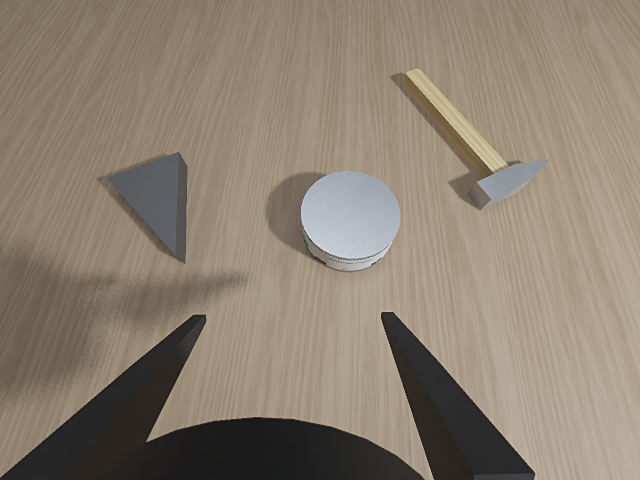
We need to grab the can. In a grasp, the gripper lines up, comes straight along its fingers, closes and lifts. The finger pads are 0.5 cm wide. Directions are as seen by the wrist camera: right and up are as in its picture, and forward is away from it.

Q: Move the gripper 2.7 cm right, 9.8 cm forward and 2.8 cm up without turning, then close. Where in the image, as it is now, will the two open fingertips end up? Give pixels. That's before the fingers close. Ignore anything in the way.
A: [279, 255] and [390, 254]

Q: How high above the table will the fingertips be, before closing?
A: 1.7 cm

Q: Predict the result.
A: A finger catches its edge, and pushes it aside.
